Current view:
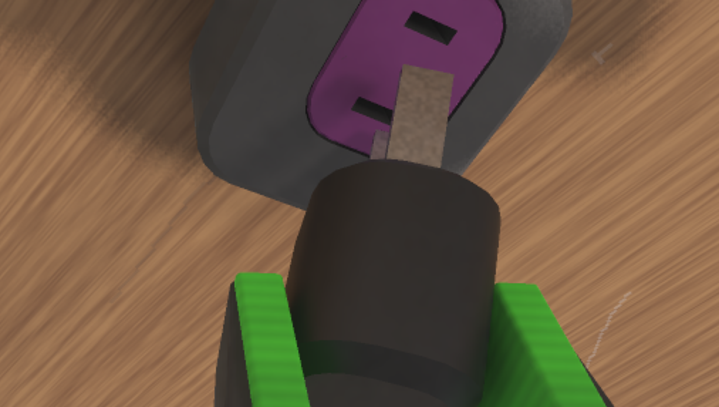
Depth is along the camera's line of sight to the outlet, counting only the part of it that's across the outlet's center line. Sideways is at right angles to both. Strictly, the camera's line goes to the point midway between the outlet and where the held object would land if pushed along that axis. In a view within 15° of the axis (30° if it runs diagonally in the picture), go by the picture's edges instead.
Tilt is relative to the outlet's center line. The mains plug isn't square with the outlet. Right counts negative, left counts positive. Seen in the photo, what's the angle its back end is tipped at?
26°
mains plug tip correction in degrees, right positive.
-26
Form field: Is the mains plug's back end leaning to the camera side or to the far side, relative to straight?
The back end leans 9° to the far side.
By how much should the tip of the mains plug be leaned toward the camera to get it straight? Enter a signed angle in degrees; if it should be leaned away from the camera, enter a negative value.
-9°
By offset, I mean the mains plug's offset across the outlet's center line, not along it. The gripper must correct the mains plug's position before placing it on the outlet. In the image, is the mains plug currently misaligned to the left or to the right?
To the left
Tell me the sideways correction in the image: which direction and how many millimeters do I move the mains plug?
Right, 1.0 mm
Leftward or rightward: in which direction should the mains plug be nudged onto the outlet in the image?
Rightward
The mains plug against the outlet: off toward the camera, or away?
away
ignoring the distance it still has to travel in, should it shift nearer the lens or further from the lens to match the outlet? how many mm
nearer the lens, 2.2 mm
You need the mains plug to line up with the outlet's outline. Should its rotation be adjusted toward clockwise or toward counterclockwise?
It should be adjusted toward clockwise.
